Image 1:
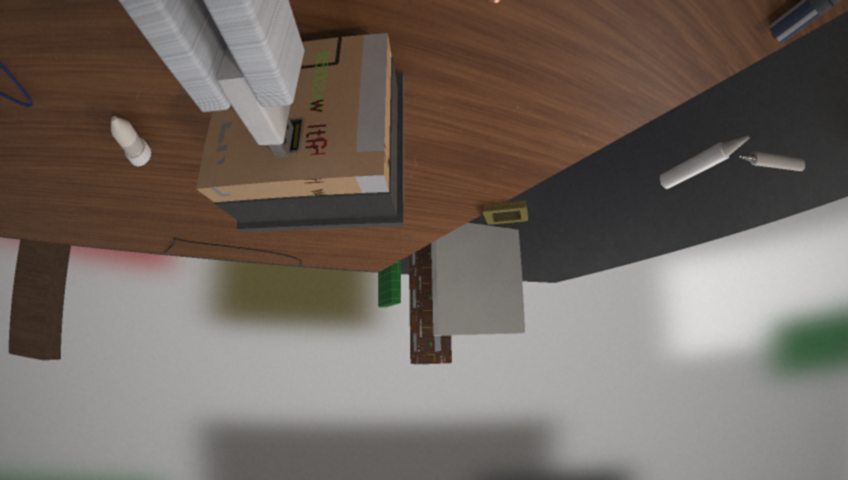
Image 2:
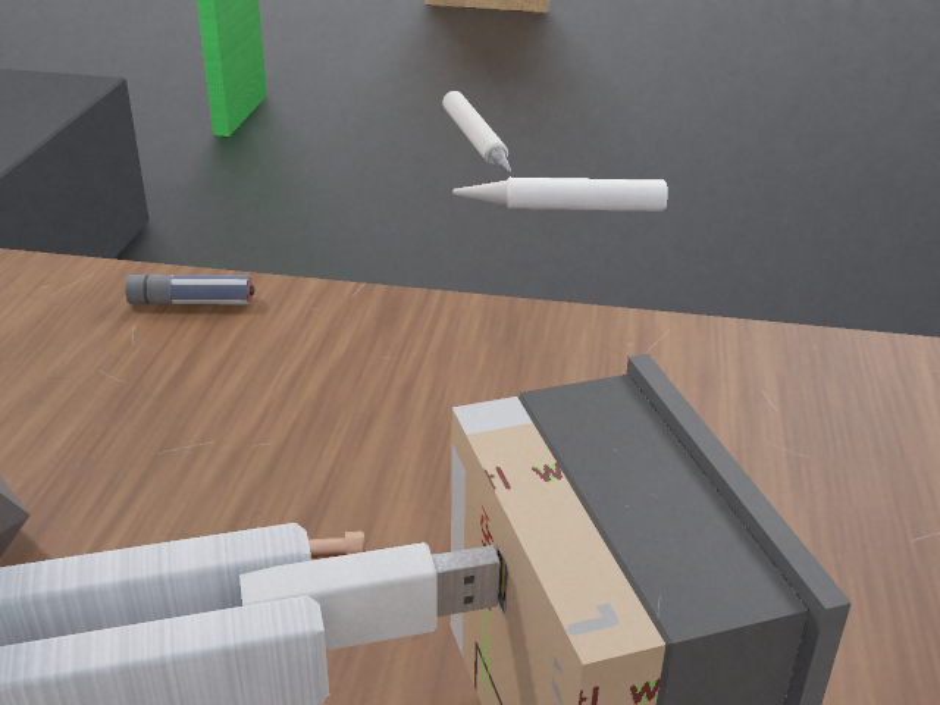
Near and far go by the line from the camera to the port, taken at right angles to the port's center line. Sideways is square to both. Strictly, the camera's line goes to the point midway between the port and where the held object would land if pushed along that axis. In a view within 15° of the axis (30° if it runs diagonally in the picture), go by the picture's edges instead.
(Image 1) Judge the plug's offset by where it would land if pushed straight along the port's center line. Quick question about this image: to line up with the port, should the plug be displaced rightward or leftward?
It should be displaced rightward.
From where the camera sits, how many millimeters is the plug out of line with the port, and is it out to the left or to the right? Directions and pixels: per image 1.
3.9 mm, to the left
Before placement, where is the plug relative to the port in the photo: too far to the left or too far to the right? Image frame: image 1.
It's too far to the left.
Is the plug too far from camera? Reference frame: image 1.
No
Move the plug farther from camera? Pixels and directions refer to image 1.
Yes
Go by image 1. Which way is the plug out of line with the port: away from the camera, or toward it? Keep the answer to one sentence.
It is out of line toward the camera.
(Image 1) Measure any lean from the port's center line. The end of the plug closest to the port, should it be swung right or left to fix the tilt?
It should be swung right.
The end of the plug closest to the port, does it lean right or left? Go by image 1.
It leans left.
